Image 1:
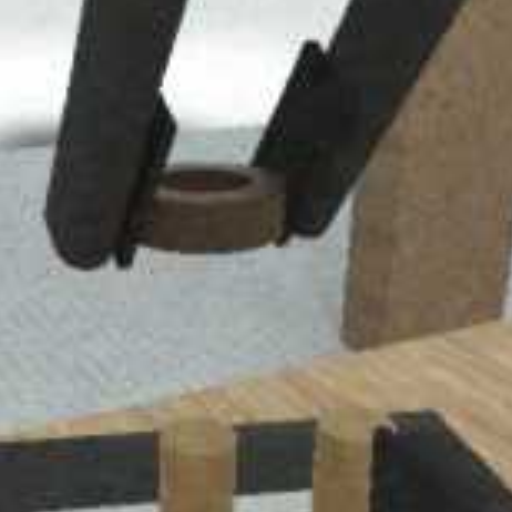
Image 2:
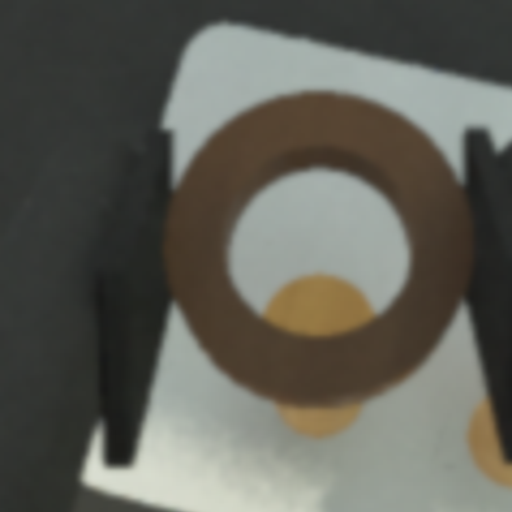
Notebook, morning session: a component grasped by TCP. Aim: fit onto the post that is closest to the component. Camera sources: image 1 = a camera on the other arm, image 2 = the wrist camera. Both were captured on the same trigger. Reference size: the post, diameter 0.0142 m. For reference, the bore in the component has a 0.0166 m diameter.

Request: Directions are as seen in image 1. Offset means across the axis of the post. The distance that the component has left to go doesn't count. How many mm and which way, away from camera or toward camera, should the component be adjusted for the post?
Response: 1 mm toward the camera.
